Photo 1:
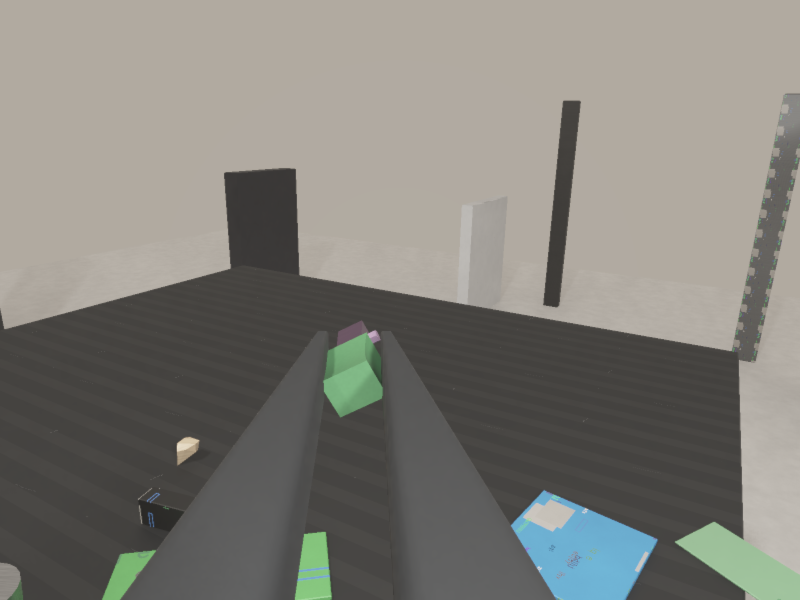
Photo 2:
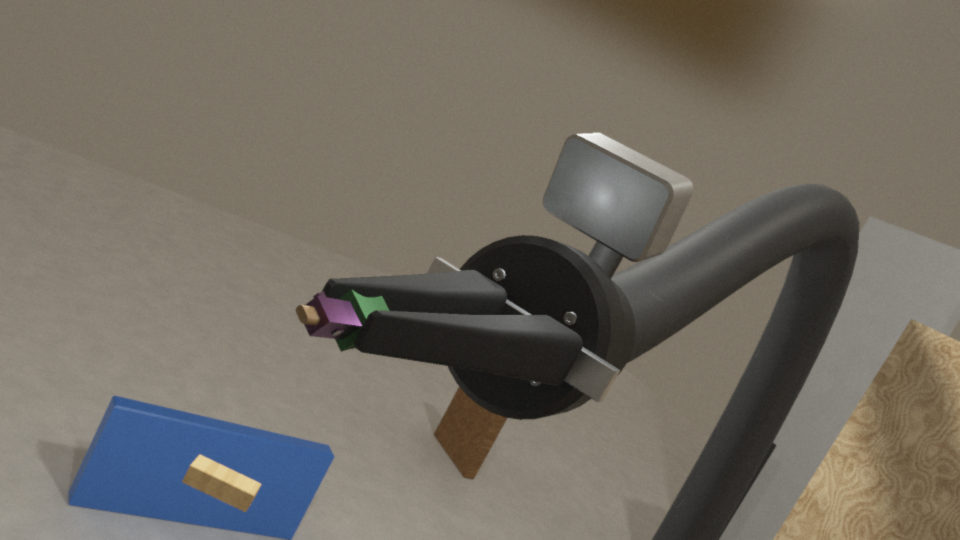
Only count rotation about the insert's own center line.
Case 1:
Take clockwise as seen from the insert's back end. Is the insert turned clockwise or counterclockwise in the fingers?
counterclockwise
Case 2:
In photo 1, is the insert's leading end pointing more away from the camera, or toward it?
away
